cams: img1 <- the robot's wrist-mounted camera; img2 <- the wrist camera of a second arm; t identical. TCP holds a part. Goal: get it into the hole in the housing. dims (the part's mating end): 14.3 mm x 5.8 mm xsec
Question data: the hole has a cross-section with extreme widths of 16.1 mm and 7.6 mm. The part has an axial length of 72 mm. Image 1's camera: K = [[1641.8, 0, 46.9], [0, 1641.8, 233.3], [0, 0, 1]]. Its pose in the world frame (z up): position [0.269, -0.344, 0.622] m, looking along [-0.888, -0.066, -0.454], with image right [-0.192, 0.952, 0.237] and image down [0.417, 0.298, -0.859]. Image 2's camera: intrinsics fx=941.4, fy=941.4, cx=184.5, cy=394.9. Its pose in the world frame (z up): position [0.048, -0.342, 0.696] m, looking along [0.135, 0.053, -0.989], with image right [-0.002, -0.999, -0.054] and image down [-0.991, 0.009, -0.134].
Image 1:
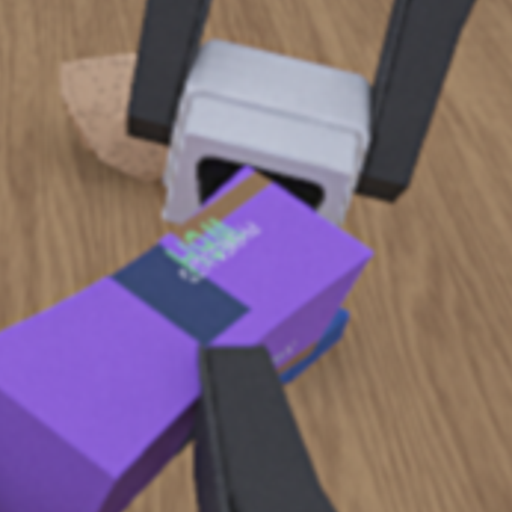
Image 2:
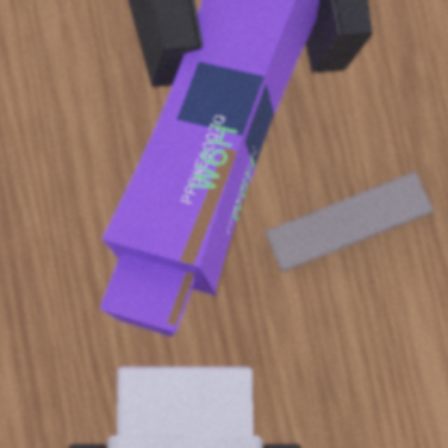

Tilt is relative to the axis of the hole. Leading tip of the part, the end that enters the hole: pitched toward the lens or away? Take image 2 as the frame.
Away

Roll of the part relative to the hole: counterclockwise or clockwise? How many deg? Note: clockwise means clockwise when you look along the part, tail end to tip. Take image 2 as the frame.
clockwise, 13°

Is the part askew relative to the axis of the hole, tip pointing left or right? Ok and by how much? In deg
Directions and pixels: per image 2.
left, 20°

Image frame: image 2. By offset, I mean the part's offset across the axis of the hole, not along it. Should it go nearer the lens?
No

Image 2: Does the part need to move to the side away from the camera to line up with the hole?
Yes

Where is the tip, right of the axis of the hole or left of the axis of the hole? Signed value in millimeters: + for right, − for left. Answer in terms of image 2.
-7.6
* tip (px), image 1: (312, 234)
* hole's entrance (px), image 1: (255, 197)
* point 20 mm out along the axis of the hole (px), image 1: (241, 269)
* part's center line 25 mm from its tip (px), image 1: (226, 301)
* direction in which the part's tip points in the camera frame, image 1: [0.51, -0.30, 0.81]
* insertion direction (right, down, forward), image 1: [0.20, -0.44, 0.87]
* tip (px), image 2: (140, 324)
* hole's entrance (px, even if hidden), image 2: (184, 375)
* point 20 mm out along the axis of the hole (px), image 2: (184, 263)
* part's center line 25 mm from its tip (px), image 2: (190, 193)
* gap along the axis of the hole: 8.6 mm
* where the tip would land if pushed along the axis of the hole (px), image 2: (140, 373)
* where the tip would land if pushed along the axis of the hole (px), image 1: (316, 204)
